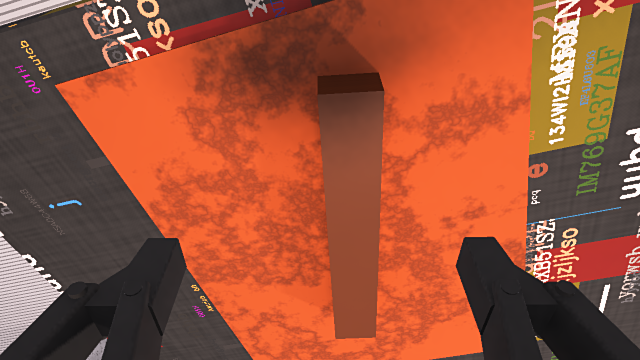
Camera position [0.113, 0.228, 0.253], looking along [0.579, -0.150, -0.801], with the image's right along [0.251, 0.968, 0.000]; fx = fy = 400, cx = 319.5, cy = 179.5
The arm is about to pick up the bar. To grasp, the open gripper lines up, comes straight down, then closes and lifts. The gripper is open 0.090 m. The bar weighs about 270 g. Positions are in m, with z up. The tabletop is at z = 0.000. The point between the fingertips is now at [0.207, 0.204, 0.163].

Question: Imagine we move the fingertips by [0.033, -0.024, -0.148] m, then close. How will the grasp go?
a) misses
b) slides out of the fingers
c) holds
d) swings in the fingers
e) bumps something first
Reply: e

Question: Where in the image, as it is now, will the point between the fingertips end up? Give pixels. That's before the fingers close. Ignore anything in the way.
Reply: [298, 128]

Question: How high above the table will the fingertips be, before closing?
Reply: 0.015 m

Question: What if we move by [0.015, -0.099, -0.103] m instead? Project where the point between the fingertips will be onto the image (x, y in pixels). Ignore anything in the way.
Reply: [163, 169]

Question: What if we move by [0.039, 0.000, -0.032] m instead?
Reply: [342, 258]

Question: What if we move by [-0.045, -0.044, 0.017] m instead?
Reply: [97, 213]

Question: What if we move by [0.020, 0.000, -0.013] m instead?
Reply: [334, 263]
